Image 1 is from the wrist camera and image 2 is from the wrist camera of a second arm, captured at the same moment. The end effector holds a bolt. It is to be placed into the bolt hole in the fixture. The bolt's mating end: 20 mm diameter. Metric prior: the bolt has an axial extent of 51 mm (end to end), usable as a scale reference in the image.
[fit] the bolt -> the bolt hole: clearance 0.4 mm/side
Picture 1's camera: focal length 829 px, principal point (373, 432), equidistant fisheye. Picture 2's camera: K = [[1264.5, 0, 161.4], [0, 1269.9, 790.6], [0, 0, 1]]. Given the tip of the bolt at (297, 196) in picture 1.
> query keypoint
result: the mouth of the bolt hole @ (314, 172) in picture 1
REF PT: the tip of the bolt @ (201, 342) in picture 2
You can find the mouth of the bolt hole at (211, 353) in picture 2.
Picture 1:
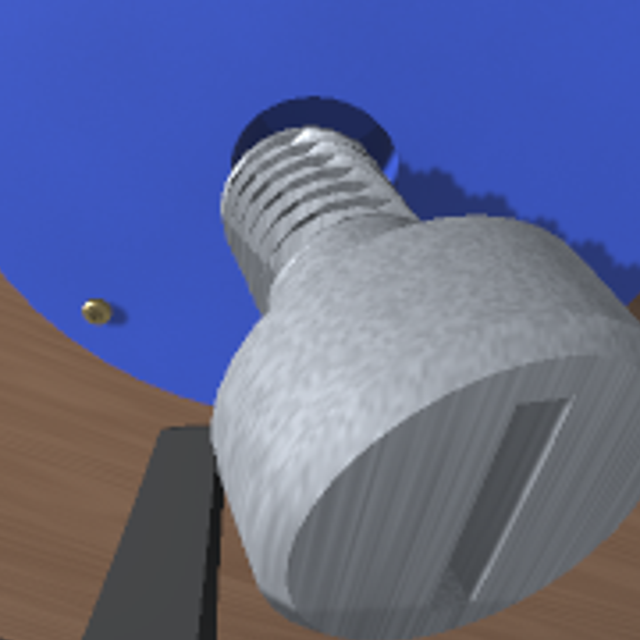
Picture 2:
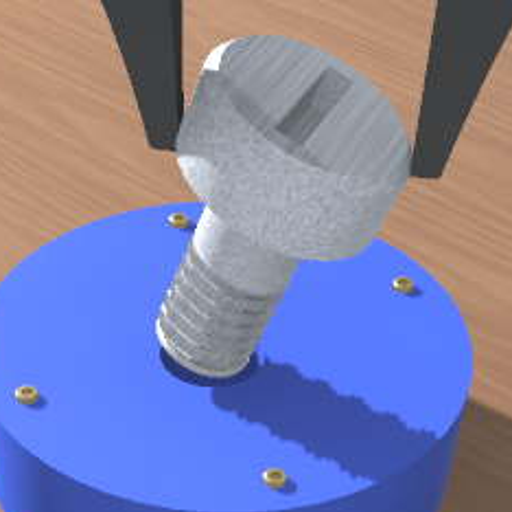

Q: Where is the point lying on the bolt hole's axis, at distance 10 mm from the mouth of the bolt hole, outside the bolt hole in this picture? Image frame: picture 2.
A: (213, 309)
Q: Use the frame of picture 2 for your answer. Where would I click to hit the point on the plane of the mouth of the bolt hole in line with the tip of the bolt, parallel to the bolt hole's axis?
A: (200, 356)
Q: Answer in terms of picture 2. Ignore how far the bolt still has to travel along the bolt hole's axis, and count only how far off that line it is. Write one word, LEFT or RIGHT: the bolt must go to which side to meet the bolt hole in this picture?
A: RIGHT
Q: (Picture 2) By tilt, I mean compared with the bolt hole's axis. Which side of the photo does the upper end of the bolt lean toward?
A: The right.
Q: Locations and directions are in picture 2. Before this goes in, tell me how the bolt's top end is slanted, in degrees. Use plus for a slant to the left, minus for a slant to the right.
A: -19.9°
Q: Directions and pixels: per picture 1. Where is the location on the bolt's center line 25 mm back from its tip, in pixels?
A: (373, 320)
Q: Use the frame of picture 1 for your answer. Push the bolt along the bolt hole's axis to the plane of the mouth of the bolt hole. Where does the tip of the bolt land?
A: (299, 182)
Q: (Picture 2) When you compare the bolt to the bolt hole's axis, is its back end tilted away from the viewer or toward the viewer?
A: Toward
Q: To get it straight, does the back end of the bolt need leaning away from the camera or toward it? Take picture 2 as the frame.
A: Away from the camera
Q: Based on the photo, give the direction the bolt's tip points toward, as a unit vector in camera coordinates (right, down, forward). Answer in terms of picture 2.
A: [-0.34, 0.47, 0.81]
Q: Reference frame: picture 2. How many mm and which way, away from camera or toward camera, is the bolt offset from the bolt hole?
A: 1 mm toward the camera.
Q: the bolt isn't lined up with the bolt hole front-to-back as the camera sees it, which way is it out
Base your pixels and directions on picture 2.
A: forward, toward the camera
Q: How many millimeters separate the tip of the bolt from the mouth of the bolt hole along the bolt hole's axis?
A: 3 mm
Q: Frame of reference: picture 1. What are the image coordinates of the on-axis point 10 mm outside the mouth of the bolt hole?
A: (311, 216)
